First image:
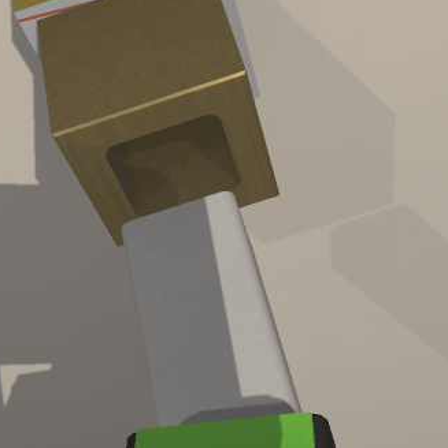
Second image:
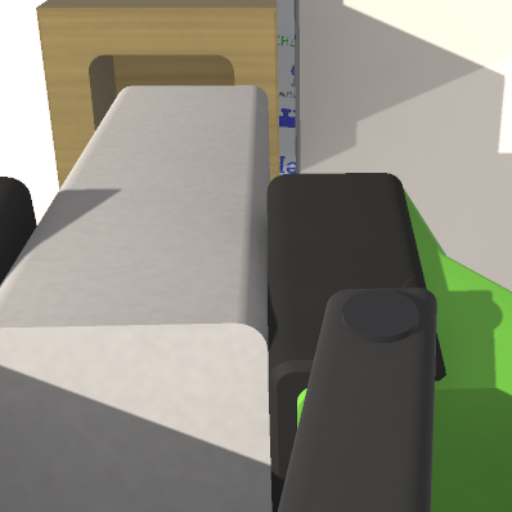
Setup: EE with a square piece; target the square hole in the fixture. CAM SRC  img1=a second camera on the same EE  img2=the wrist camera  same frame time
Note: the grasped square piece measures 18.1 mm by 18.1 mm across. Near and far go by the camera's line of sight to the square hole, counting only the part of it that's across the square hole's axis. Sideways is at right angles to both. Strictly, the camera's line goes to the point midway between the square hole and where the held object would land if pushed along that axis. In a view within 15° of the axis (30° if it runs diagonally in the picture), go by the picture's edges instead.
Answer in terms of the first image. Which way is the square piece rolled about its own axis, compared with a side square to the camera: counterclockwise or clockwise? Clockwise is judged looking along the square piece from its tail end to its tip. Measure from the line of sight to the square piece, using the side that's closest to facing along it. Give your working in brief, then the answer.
Across its tip, its midline runs from [136, 257] to [243, 223]
Square to the camera, that would run from [134, 253] to [244, 226]
So it's rolled about 6° counterclockwise
Final answer: counterclockwise

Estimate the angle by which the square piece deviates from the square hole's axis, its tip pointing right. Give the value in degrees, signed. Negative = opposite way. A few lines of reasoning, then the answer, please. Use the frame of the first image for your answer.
Tip at [189, 240]
30 mm back along its center line: [231, 408]
If it were straight, that would be at [231, 408]
The difference has a component of 0.0 px right
At about 7.28 px/mm, that's 0.0 / 7.28 = 0.0 mm
Its tail end leans asin(0.0 / 30) = 0° that way
Final answer: 0

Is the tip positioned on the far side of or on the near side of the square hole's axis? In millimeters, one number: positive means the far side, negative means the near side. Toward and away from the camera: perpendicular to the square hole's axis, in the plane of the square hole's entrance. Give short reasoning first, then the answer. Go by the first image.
The first image: tip at [189, 240], square hole at [175, 168]
The second image: tip at [196, 158], square hole at [165, 126]
Let g be the gap along the axis, d the offset away from the first image's camera, and s the offset to the right in the first image
s ≈ -0.6 mm
In the first image it looks 11.5 mm out along the axis: 0.74 g + 0.67 d = 11.5
In the second image it looks 4.8 mm across the axis (right is positive): 0.95 d - 0.3 s = 4.8
Solving: g = 11.1 mm, d = 4.9 mm
Final answer: 4.9
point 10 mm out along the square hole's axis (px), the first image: [187, 215]
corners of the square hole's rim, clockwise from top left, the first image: [101, 149], [217, 111], [242, 186], [138, 220]
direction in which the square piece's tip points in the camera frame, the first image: [-0.21, -0.78, 0.59]
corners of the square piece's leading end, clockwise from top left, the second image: [115, 85], [267, 85], [271, 226], [129, 228]
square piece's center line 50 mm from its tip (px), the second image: [150, 356]
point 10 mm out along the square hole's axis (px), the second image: [157, 147]
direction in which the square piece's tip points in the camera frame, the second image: [-0.06, -0.44, 0.89]
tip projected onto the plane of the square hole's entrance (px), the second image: [202, 134]
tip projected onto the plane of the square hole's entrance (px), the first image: [177, 189]
